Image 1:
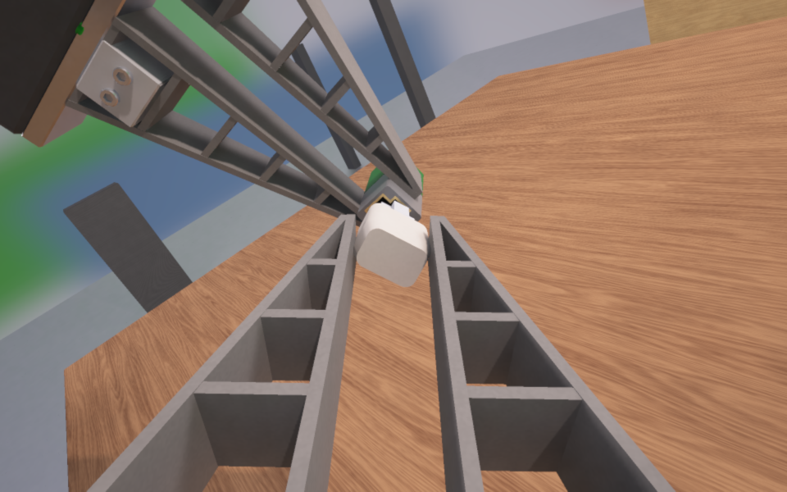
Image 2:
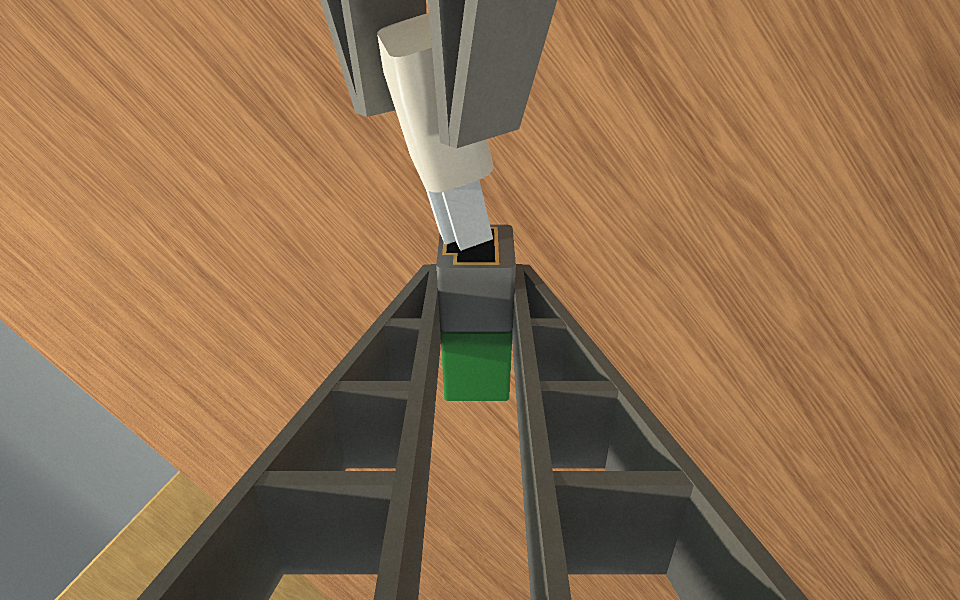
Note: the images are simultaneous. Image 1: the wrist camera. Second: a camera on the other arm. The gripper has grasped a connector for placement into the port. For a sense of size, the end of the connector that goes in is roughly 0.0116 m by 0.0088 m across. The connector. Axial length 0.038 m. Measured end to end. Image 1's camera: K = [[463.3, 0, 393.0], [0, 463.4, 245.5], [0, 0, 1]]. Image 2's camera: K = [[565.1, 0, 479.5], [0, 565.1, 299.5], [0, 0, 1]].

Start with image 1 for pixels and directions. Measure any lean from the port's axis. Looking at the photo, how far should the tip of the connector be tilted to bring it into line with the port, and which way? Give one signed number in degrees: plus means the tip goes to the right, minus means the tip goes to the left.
2°
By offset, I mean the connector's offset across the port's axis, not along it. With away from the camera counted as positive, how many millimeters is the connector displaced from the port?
-0.8 mm
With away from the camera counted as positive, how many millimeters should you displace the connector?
0.8 mm
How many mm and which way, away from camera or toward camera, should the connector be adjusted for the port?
0.8 mm away from the camera.
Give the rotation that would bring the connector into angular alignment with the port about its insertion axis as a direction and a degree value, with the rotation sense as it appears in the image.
clockwise 17 deg
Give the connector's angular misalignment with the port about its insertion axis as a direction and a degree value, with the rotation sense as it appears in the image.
anticlockwise 17 deg
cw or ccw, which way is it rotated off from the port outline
ccw
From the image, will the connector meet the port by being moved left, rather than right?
Yes
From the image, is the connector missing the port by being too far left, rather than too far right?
No
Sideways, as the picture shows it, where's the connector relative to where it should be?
Too far right
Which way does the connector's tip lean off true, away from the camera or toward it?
Away
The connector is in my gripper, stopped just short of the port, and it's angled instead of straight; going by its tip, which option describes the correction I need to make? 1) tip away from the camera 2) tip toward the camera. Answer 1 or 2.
2
